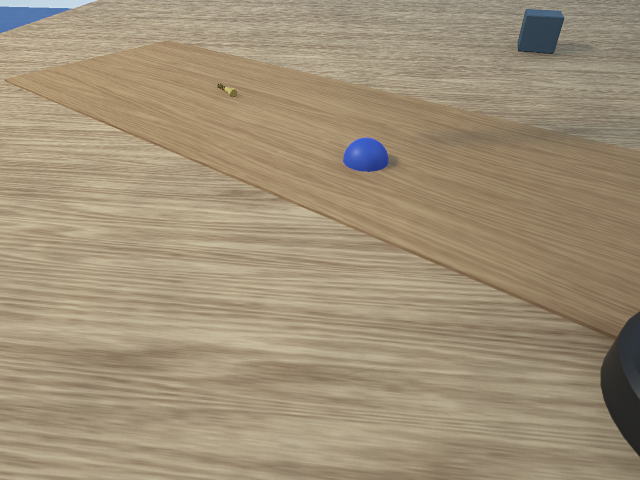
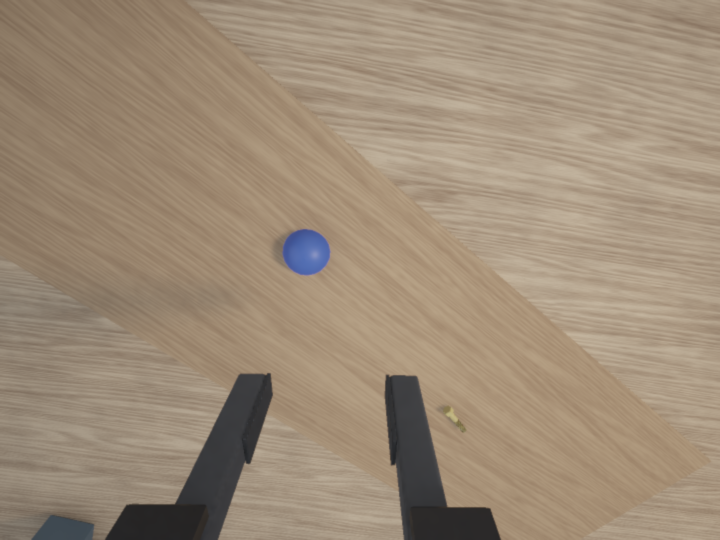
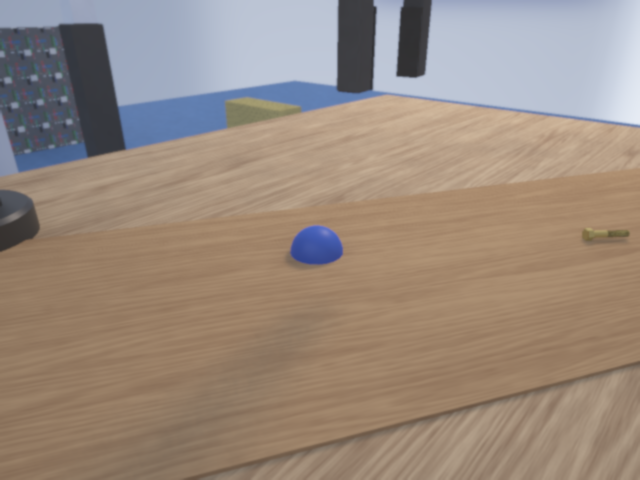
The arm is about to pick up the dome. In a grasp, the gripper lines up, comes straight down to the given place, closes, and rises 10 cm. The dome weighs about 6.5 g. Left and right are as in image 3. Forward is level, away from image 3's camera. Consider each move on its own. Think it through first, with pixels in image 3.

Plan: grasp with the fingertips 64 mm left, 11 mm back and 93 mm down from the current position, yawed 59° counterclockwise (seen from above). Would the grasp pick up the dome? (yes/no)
Open fingertips: (262, 223) and (294, 257)
Their height above the table: 13 mm
Way in: clear.
Between the pads: nothing. They close 8 mm to the side of it.
Answer: no

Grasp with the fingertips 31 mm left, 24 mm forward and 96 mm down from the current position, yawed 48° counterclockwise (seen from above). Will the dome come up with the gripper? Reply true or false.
Open fingertips: (319, 206) and (340, 237)
Their height above the table: 11 mm
Way in: a finger hits the dome at (331, 234).
Answer: false
